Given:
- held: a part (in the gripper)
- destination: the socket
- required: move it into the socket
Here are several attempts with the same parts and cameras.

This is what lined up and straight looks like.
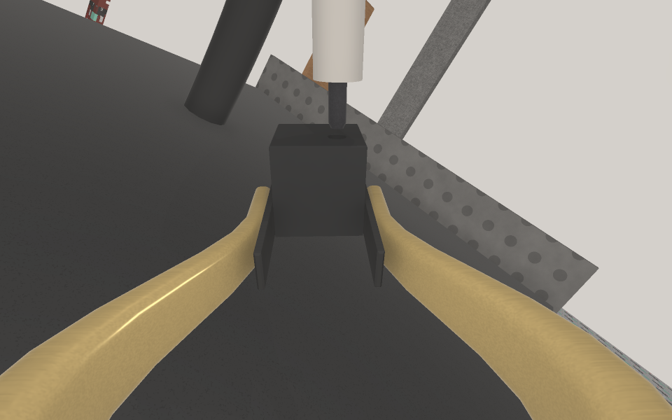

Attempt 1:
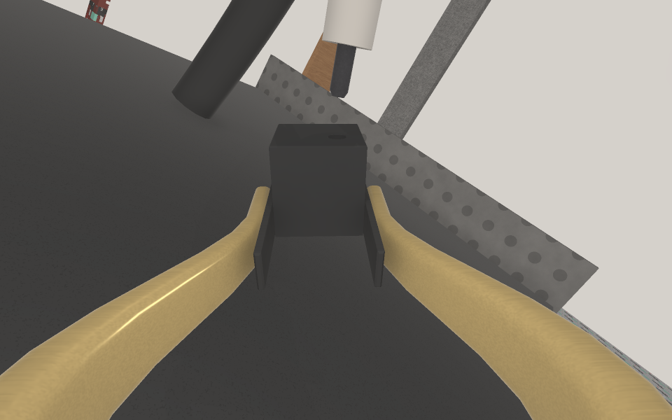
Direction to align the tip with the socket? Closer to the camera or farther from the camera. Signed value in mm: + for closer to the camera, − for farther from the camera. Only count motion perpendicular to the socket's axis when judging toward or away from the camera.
0.0
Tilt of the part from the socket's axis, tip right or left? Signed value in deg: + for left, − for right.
10
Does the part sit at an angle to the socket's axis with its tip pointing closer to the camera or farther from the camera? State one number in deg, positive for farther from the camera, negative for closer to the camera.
-4

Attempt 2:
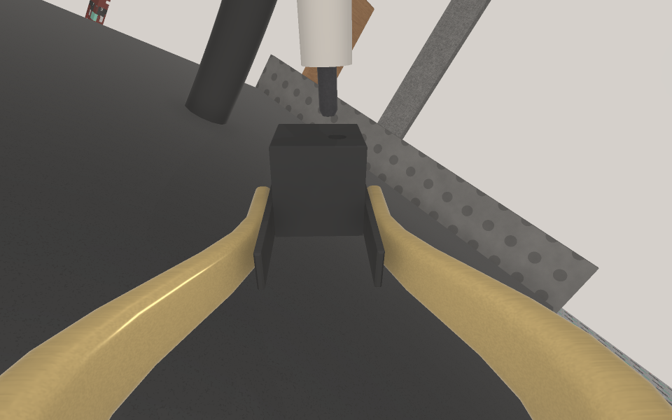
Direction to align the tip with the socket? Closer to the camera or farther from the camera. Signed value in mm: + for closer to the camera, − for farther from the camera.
-1.7
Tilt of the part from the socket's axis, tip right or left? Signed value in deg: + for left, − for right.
-2
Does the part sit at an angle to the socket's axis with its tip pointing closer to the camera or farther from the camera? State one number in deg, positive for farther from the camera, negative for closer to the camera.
1

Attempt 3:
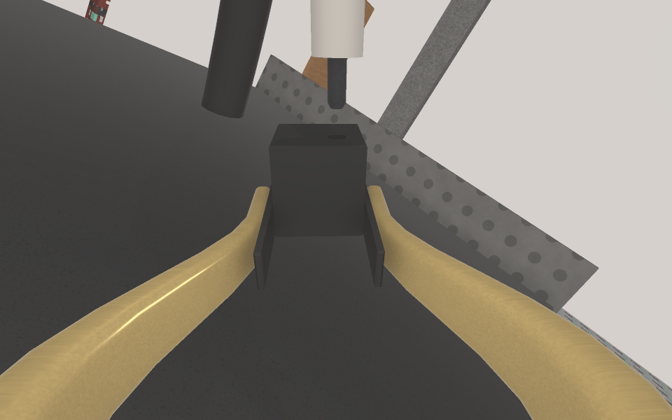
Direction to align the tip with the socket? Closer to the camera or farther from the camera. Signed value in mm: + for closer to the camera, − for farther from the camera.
-1.6
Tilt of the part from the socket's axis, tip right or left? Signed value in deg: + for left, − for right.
0
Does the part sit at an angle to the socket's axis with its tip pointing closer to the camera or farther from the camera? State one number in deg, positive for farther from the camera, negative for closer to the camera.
0

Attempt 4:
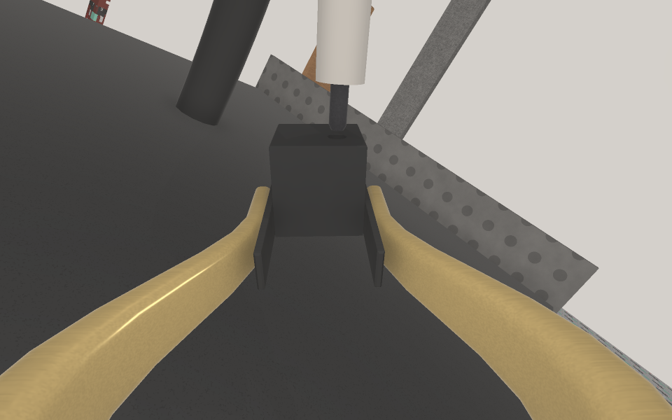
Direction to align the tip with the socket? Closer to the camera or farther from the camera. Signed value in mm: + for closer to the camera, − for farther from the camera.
-0.1
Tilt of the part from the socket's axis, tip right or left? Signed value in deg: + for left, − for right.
3
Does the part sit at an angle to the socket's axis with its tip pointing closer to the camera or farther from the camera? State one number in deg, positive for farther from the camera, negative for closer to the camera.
-1

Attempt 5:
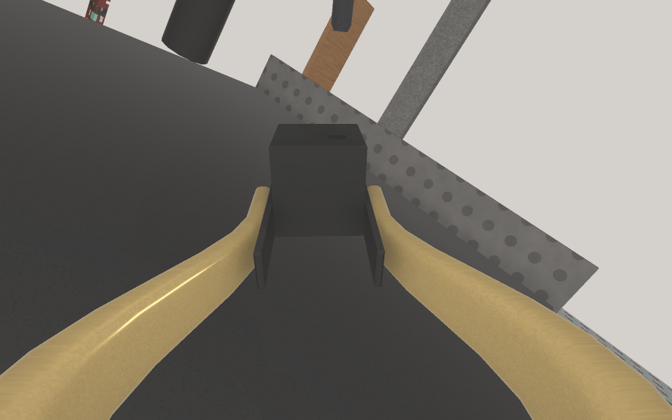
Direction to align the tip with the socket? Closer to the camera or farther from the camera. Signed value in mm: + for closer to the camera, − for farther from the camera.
-1.8
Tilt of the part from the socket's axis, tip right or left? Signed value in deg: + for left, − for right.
5
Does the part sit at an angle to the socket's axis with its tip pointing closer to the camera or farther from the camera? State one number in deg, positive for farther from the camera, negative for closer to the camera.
-2

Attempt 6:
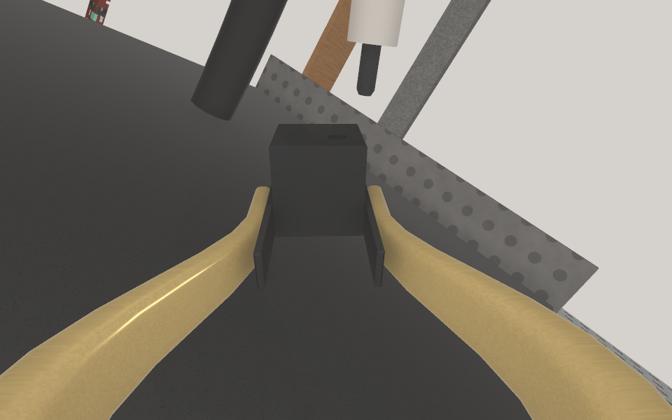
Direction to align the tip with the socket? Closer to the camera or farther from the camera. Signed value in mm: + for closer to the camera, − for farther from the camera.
2.0
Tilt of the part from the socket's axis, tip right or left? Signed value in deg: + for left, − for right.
6
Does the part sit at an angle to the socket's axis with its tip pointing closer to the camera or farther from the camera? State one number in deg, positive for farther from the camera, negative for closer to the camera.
0

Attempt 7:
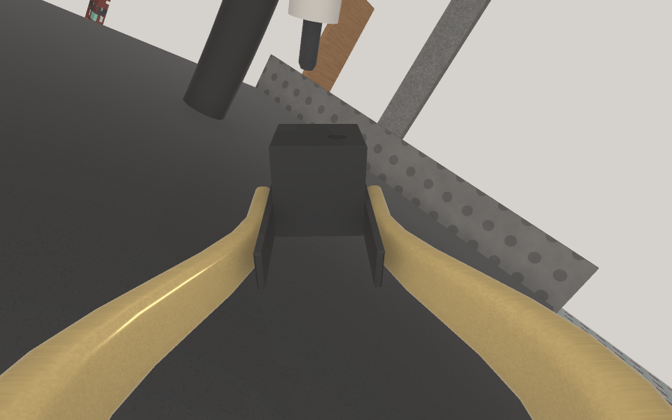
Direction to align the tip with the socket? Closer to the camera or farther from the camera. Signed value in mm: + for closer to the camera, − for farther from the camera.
6.6
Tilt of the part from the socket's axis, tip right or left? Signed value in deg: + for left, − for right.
9
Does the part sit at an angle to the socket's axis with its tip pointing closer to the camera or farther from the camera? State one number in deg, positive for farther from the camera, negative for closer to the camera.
8
